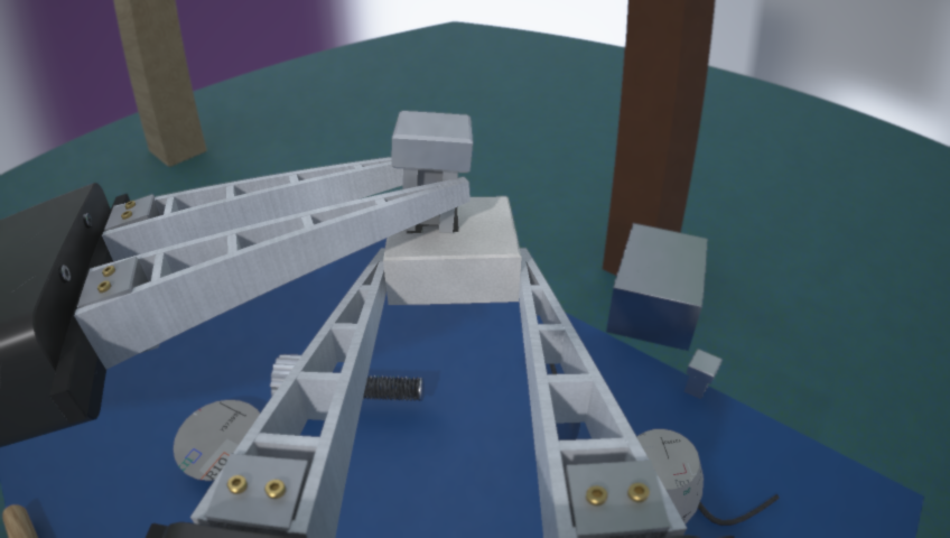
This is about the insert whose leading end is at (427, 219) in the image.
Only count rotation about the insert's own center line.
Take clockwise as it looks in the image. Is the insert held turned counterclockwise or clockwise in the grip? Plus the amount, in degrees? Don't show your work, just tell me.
22° clockwise

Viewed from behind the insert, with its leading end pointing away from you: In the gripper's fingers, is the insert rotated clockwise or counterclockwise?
Clockwise

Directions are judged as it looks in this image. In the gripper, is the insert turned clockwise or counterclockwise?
Clockwise
